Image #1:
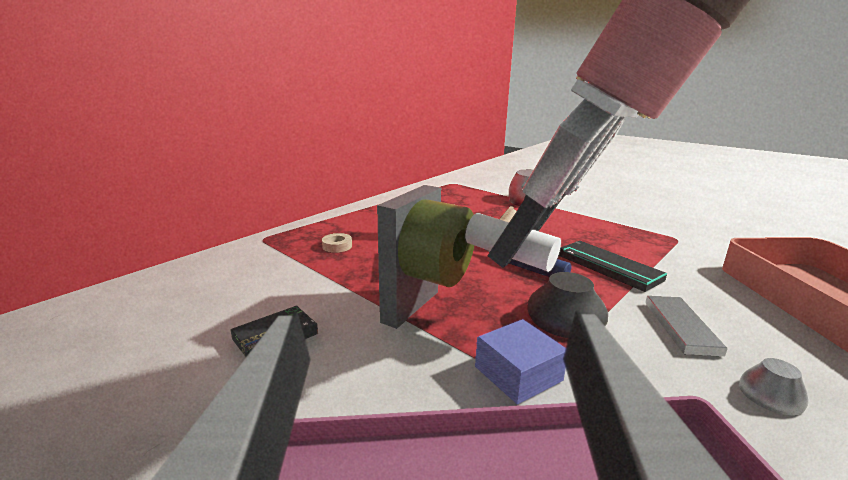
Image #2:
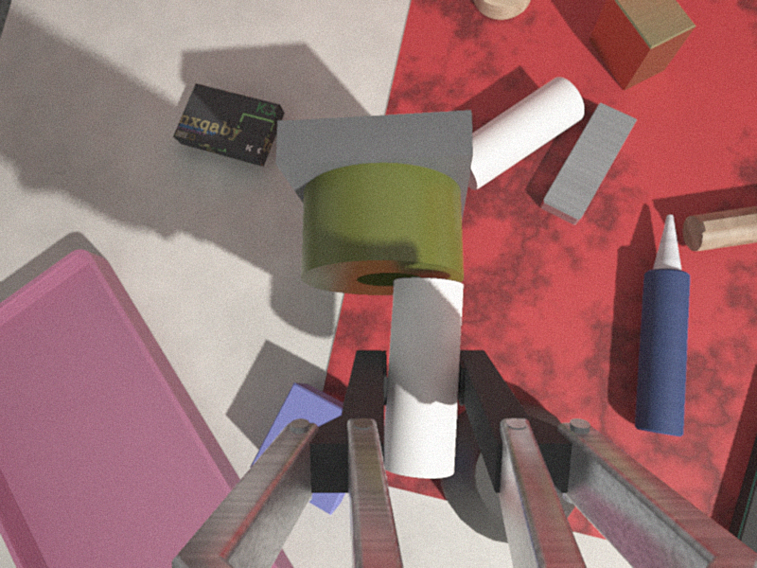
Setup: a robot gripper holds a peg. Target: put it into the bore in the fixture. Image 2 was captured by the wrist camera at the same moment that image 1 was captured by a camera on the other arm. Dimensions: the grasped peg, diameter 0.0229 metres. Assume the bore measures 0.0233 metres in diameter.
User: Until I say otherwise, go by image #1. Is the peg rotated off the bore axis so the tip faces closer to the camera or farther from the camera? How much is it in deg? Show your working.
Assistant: If it were straight, the peg would be seen about 68° from end-on
It's seen about 66° from end-on
Its back end leans 68 - 66 = 2° closer to the camera, so its tip points farther from the camera
So: Farther, 2°

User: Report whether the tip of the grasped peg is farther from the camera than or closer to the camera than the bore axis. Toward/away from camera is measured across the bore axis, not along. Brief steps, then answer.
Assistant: Image #1: tip at (473,228), bore at (460,245)
Image #2: tip at (428,283), bore at (389,279)
Let g be the gap along the axis, d the offset away from image #1's camera, and s the offset downward in image #1
s ≈ -14.1 mm
In image #1 it looks 6.6 mm out along the axis: 0.92 g + 0.39 d + 0.01 s = 6.6
In image #2 it looks 13.1 mm across the axis (right is positive): 0.94 d - 0.33 s = 13.1
Solving: g = 3.5 mm, d = 9.0 mm
So: Farther

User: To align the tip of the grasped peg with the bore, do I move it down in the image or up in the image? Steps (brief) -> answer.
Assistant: Tip at (473,228), bore at (460,245)
Gap along the axis ≈ 3.5 mm
Pushed straight in, it lands at (469,227)
Its miss has a component of 19.7 px up in the image
Scale that way ≈ 1.4 px/mm
Offset = 19.7 / 1.4 = 14.1 mm
So: Down
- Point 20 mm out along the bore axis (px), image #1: (486,251)
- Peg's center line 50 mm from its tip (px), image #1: (539,250)
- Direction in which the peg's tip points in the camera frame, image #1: [-0.81, -0.30, 0.50]
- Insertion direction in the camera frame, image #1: [-0.86, -0.20, 0.47]
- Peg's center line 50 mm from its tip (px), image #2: (419,436)
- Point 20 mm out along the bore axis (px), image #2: (389,336)
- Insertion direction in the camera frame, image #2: [0.00, -0.98, 0.21]
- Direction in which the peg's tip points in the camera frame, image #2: [0.07, -0.99, 0.12]
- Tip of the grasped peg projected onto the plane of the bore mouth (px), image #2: (428,273)

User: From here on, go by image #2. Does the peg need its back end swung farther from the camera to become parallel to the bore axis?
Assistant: No

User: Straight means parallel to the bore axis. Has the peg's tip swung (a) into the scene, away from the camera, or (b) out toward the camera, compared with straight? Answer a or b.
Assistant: b
